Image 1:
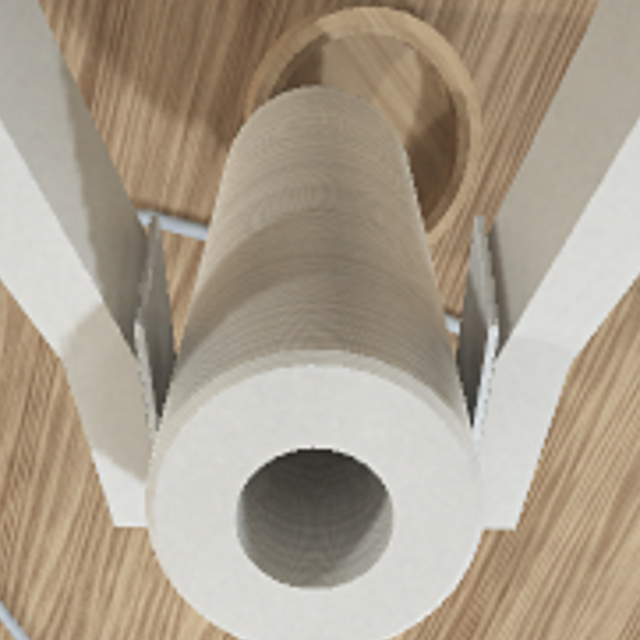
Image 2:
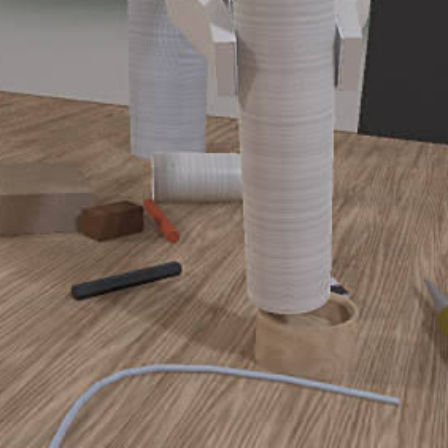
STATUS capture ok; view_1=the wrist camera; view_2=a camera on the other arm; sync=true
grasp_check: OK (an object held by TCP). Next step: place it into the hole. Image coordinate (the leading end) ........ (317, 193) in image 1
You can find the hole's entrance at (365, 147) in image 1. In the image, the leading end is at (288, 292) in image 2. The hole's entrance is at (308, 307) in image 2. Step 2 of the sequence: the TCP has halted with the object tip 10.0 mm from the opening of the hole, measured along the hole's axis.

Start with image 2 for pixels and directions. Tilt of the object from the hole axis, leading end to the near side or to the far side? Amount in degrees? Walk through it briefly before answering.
If it were straight, the object would be seen about 67° from end-on
It's seen about 61° from end-on
Its tail end leans 67 - 61 = 6° to the near side, so its leading end points to the far side
So: 6 deg to the far side
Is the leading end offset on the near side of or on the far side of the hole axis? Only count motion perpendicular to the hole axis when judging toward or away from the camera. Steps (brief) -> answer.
Leading end at (288, 292), hole at (308, 307)
Gap along the axis ≈ 10.0 mm
Pushed straight in, it lands at (287, 312)
Its miss has a component of 7.5 px to the near side
Scale that way ≈ 0.88 px/mm
Offset = 7.5 / 0.88 = 8.5 mm
So: near side
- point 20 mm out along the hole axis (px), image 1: (379, 160)
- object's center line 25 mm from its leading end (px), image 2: (288, 242)
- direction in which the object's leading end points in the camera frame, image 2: [0.01, 0.83, 0.55]
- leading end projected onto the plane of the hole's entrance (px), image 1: (312, 185)
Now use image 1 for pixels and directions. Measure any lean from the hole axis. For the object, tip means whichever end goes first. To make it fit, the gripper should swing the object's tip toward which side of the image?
Left
